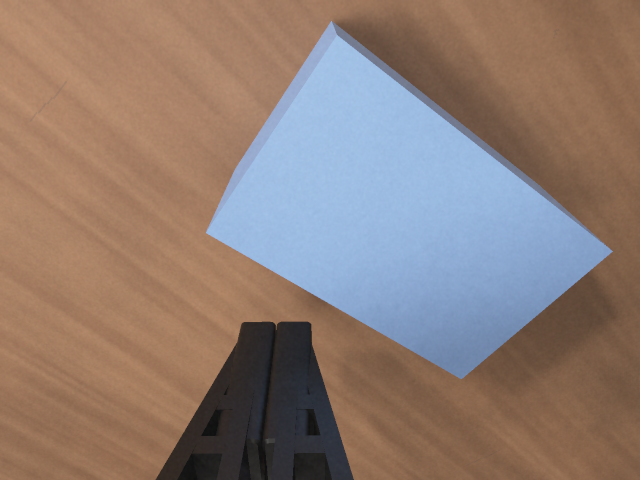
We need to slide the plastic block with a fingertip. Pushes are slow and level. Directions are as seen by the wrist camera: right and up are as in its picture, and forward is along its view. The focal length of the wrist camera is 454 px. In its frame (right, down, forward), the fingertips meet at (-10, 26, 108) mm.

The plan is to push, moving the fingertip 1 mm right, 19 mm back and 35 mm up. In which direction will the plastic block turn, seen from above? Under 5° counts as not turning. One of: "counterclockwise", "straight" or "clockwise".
clockwise

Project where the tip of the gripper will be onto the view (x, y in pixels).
(275, 193)

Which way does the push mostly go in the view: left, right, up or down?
up

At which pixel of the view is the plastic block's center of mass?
(398, 204)

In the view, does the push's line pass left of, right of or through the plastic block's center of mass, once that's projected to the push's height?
Left of it
